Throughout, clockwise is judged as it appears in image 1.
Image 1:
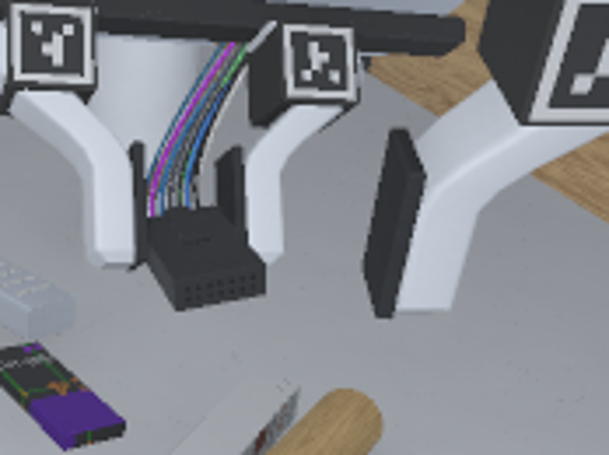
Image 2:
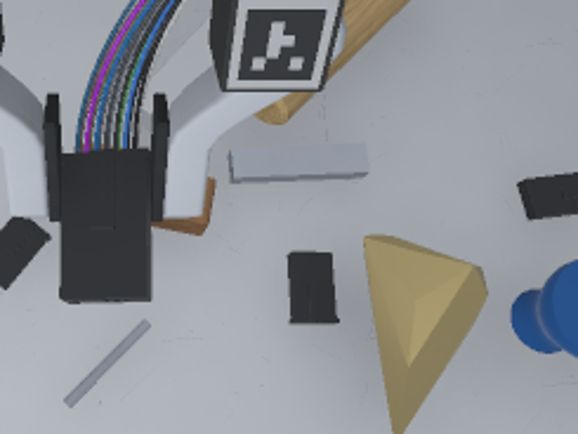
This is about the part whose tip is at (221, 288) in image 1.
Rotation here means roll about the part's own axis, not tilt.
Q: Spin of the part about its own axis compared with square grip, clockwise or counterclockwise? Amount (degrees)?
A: 12° counterclockwise
